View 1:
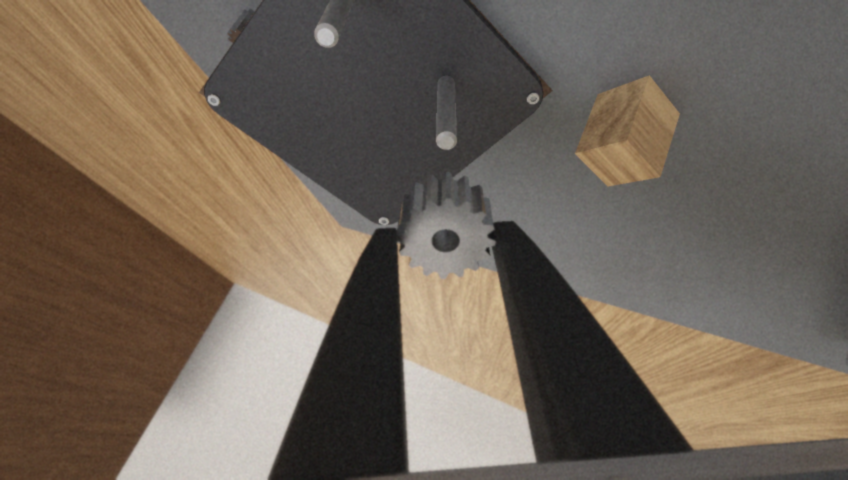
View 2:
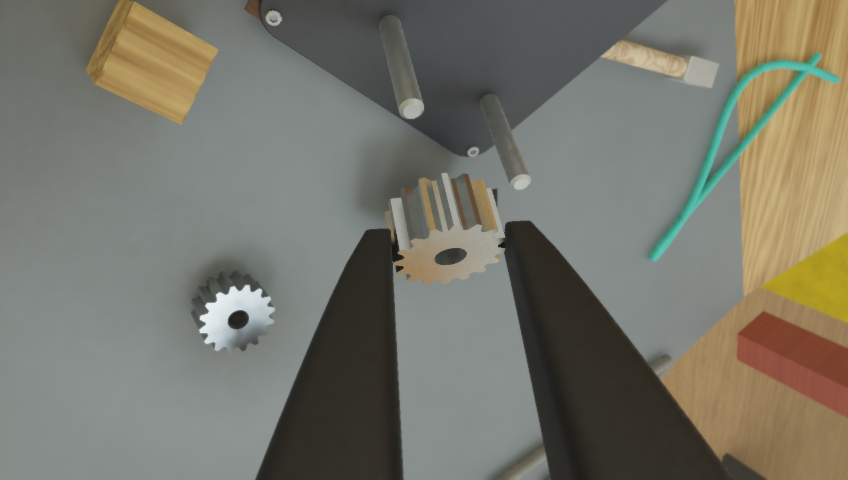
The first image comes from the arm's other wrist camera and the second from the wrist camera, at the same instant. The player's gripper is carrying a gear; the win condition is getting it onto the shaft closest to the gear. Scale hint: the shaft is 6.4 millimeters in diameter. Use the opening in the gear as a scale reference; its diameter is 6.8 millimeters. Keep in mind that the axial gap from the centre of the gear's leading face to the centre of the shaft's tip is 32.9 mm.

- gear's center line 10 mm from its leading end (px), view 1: x=445, y=235
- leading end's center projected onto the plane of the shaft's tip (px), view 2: x=413, y=109
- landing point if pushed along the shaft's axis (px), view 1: x=445, y=143
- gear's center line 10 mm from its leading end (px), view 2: x=448, y=247
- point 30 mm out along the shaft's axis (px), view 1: x=446, y=204
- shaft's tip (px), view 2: x=412, y=111
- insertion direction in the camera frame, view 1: [0.03, -0.68, 0.73]
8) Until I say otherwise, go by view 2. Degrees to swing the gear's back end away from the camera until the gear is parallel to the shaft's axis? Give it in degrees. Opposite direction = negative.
-7
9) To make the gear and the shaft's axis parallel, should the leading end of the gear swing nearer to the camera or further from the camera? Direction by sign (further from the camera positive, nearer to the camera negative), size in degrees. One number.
7
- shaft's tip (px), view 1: x=446, y=142
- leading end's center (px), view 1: x=445, y=212
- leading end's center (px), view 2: x=439, y=207
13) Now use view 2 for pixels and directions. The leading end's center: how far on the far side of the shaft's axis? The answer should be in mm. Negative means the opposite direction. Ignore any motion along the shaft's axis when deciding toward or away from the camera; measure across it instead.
-0.3
